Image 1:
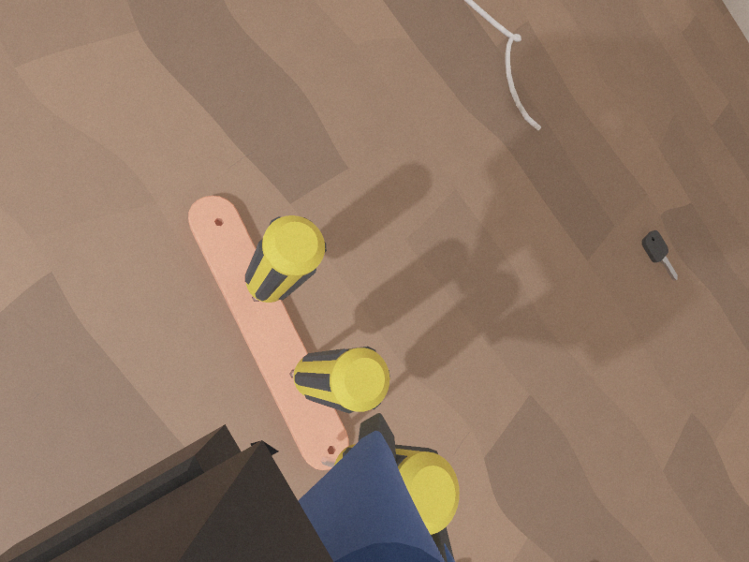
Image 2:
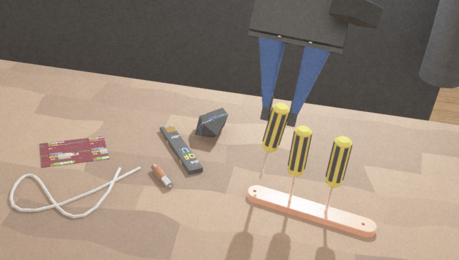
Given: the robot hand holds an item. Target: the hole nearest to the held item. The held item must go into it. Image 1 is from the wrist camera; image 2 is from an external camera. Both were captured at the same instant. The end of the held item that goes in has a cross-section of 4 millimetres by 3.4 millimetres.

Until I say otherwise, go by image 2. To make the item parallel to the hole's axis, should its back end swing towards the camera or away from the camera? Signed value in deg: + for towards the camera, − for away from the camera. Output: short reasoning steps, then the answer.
If it were straight, the item would be seen about 52° from end-on
It's seen about 49° from end-on
Its back end leans 52 - 49 = 3° towards the camera, so its tip points away from the camera
Answer: -3
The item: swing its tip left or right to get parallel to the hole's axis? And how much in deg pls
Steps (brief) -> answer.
Tip at [260, 178]
50 mm back along its center line: [269, 148]
If it were straight, that would be at [264, 145]
The difference has a component of 4.7 px right
At about 0.85 px/mm, that's 4.7 / 0.85 = 5.5 mm
Its back end leans asin(5.5 / 50) = 6° that way, so its tip points left
Answer: 6° right
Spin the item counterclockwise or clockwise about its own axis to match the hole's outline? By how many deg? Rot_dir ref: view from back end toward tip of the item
Can't tell exactly from this view: somewhere between 8° clockwise and 24° counterclockwise. A closer look or another angle would help.
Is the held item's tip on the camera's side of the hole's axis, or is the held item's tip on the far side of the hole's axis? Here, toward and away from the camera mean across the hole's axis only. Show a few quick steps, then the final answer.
Image 2: tip at [260, 178], hole at [254, 191]
Image 1: tip at [324, 460], hole at [331, 450]
Let g be the gap along the axis, d the offset away from image 2's camera, and s the offset to the right in image 2
s ≈ 4.2 mm
In image 2 it looks 16.3 mm out along the axis: 0.77 g + 0.64 d = 16.3
In image 1 it looks 5.6 mm across the axis (down is positive): 0.97 d - 0.26 s = 5.6
Solving: g = 15.4 mm, d = 6.9 mm
Answer: far side
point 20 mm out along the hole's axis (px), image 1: [343, 457]
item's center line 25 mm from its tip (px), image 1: [338, 464]
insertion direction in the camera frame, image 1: [-0.39, 0.20, 0.90]
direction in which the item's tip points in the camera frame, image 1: [-0.36, 0.32, 0.87]
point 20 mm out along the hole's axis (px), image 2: [256, 178]
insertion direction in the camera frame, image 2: [-0.08, 0.83, 0.55]
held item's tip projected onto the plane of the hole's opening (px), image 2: [258, 188]
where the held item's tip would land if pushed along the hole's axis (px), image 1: [316, 454]
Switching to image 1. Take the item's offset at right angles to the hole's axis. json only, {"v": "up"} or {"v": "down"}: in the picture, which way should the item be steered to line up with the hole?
{"v": "up"}
